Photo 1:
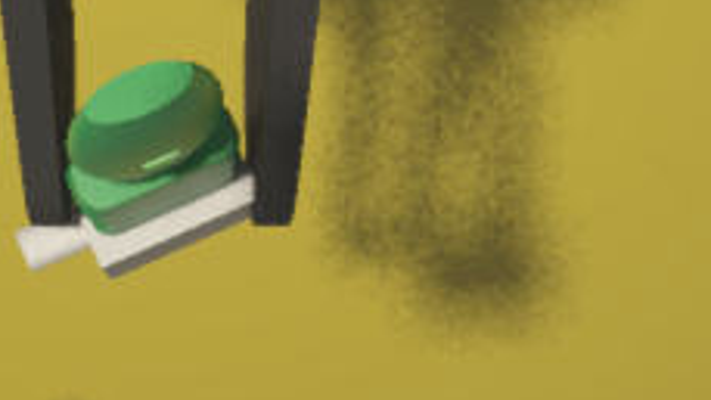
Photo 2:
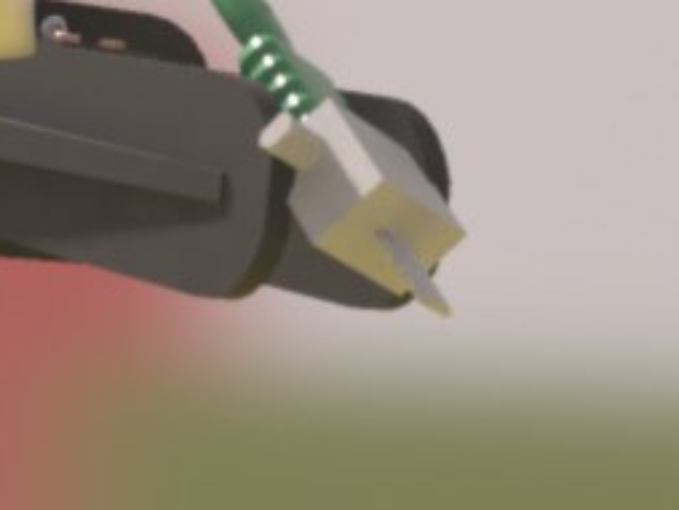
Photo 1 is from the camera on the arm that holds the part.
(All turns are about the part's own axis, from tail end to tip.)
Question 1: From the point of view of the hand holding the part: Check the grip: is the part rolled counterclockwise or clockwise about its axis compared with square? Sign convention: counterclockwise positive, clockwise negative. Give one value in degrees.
24
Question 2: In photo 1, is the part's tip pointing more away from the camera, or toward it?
Away
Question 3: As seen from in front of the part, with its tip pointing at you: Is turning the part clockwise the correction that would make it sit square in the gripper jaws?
No
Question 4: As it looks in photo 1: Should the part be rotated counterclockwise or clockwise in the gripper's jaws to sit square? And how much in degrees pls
Clockwise, 24 deg
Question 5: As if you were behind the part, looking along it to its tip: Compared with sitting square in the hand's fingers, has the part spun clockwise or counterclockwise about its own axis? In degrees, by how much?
Counterclockwise, 24 deg
